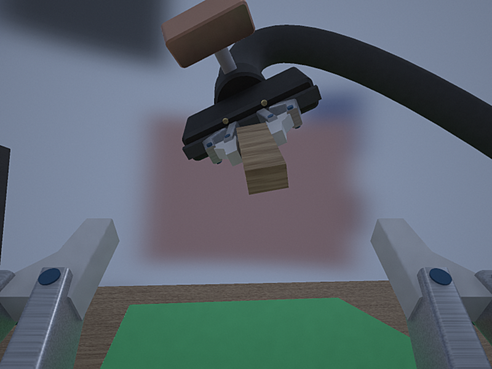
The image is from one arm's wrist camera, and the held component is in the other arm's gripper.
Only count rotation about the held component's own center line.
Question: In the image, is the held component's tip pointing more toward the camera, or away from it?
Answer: toward
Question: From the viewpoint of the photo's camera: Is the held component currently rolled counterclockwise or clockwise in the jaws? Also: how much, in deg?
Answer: clockwise, 15°
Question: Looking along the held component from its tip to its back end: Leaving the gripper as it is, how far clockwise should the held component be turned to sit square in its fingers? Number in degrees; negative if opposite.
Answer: -15
